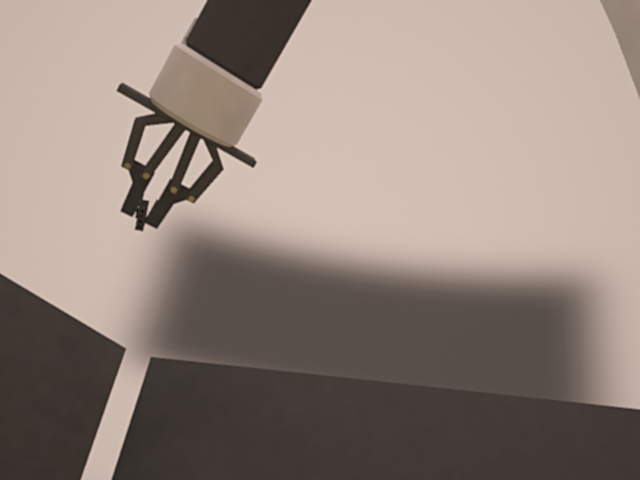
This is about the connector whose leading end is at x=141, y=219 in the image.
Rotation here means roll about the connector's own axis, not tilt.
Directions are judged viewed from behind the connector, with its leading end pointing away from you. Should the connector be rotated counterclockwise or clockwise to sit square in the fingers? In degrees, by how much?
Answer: counterclockwise, 16.9°
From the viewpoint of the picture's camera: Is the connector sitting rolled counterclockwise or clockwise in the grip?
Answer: counterclockwise
